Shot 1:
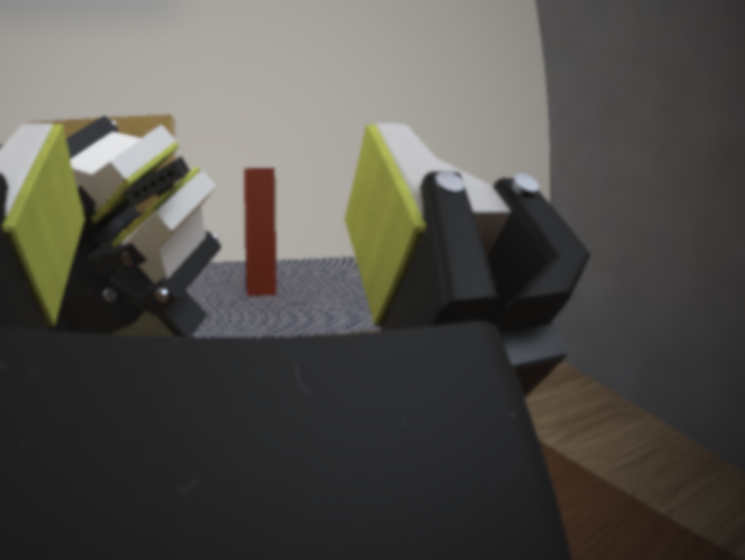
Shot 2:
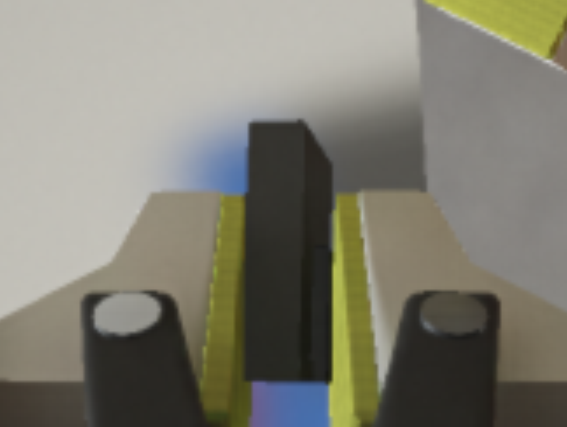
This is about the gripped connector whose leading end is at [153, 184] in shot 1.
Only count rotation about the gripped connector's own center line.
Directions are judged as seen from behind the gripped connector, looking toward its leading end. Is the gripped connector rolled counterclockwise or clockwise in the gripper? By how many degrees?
11° counterclockwise
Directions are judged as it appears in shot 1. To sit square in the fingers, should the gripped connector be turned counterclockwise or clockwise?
Counterclockwise
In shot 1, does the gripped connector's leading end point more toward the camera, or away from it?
Toward
